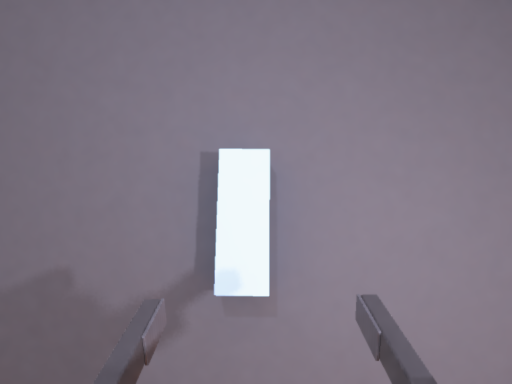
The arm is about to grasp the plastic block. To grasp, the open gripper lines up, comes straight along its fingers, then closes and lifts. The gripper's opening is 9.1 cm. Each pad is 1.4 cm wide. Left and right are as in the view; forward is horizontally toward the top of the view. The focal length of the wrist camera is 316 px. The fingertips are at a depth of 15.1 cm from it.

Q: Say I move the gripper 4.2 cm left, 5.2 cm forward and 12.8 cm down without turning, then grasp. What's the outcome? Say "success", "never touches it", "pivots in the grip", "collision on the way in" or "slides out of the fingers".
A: collision on the way in

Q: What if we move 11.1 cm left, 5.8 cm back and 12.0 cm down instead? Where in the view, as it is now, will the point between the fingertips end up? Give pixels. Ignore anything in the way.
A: (123, 359)

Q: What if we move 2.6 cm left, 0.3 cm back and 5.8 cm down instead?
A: (220, 299)

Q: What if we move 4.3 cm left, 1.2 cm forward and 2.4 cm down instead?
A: (184, 278)

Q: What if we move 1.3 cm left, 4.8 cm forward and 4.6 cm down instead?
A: (239, 219)
